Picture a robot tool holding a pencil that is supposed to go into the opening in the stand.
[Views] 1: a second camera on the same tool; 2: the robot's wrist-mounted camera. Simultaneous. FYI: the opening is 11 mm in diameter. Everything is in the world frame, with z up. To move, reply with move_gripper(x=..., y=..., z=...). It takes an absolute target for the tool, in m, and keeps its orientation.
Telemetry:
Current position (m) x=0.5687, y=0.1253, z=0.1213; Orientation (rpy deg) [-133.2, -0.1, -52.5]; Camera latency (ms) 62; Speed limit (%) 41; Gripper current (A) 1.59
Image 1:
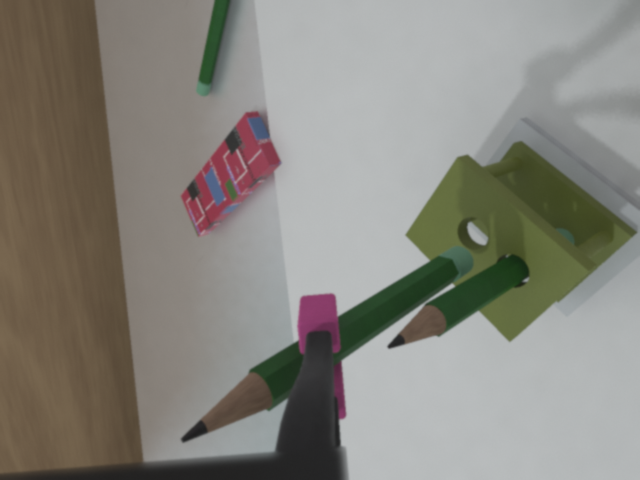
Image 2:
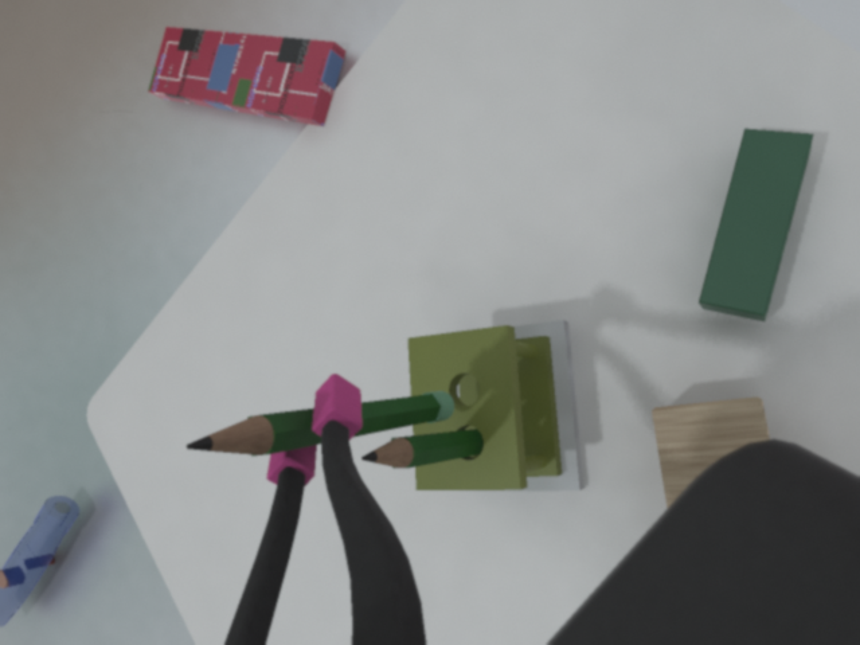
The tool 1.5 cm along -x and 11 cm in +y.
move_gripper(x=0.5537, y=0.2353, z=0.1213)
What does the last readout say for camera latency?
62 ms
